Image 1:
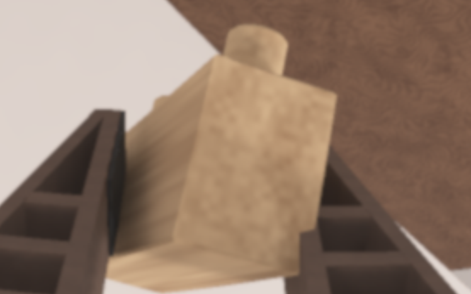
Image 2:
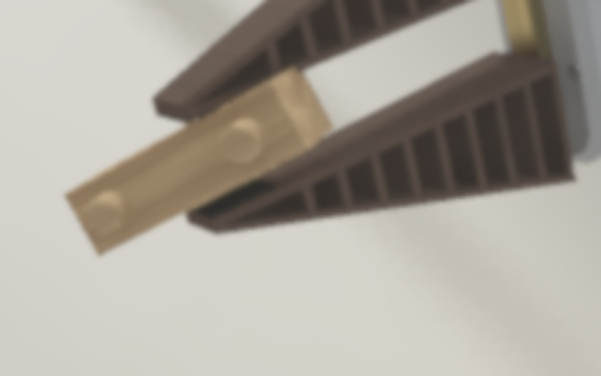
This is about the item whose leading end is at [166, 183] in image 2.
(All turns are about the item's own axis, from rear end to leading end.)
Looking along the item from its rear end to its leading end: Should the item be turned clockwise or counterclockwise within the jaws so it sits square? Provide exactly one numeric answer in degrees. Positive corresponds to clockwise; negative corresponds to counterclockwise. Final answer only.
-19

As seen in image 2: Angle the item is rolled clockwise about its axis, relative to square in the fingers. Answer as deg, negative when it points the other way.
-19

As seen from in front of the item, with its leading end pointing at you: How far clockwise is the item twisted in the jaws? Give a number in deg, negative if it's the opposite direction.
-19
